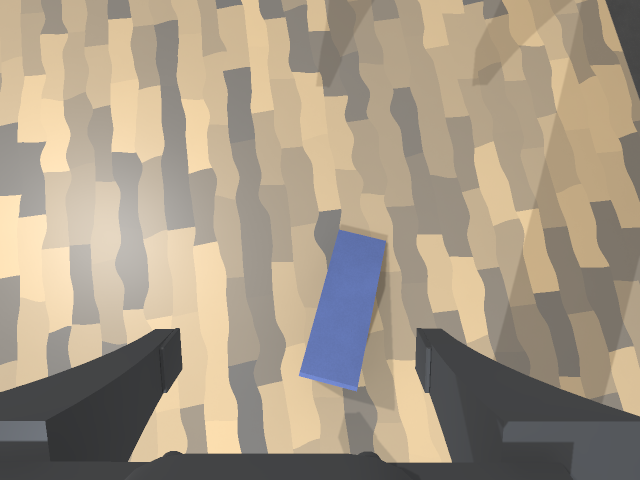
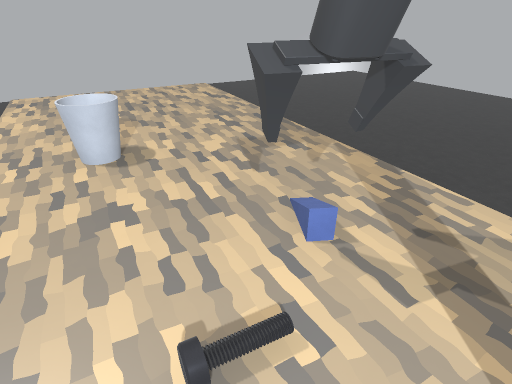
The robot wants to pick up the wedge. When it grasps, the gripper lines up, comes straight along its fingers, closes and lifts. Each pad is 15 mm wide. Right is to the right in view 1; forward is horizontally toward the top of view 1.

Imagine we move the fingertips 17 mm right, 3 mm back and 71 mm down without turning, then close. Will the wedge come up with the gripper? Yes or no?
No

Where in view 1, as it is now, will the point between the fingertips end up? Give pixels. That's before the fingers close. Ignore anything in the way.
[342, 356]
